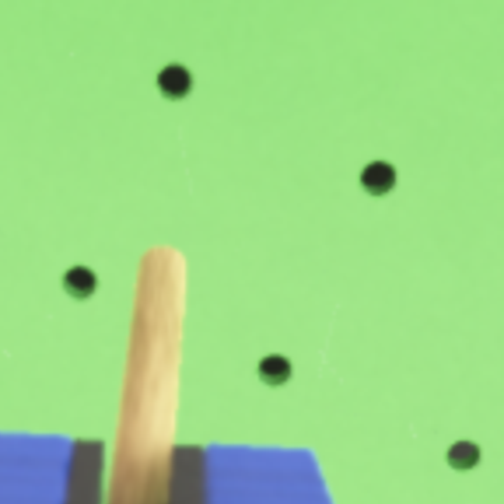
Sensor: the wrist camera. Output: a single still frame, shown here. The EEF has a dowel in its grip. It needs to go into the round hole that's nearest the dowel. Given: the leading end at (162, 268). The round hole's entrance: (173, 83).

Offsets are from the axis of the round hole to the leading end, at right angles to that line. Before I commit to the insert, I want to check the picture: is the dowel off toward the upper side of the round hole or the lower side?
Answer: It's off toward the upper side in the picture.

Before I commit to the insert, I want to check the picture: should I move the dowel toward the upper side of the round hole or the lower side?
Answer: Move it toward the lower side in the picture.

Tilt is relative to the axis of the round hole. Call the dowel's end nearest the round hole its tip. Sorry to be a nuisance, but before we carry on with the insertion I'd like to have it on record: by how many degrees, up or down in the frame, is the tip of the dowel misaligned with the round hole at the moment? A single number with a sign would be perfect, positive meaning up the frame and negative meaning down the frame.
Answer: +4.0°

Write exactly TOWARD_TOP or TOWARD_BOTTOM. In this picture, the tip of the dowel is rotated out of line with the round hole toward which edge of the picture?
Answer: TOWARD_TOP
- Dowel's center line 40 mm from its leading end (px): (140, 475)
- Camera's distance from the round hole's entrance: 24.9 cm
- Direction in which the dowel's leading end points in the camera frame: [0.09, -0.53, 0.85]
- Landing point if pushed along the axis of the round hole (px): (174, 74)
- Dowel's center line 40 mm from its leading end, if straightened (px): (151, 440)
